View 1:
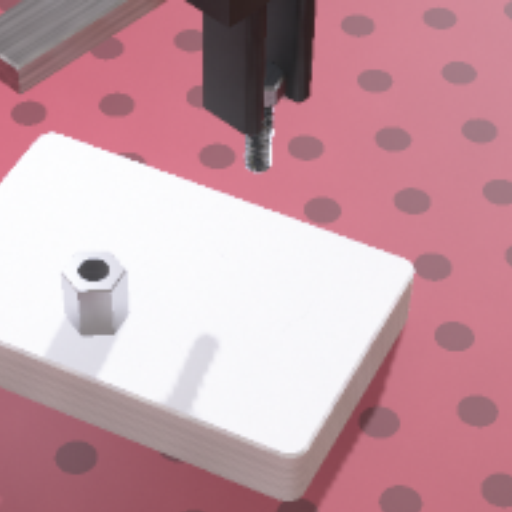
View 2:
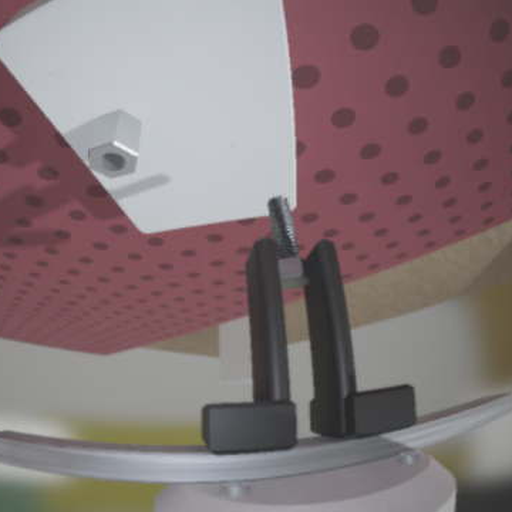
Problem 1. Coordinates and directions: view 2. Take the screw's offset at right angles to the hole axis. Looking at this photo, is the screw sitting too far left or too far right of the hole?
It's sitting too far right.

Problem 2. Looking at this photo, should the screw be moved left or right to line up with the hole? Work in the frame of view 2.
It should be moved left.

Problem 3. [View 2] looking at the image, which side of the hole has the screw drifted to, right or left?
right

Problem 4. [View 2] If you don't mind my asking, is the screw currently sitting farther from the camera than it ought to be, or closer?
farther
